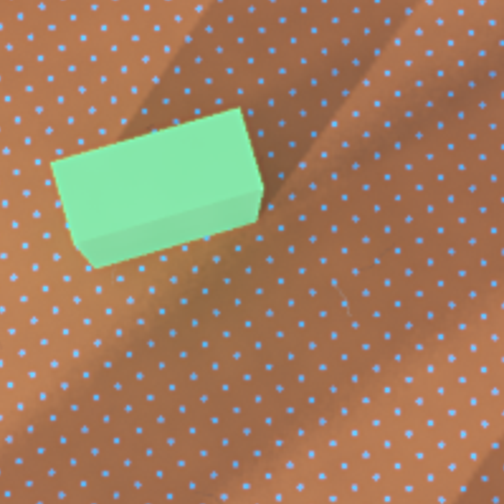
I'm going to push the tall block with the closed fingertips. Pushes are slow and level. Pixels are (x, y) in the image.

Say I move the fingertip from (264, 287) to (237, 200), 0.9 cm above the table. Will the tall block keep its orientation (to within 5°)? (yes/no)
no
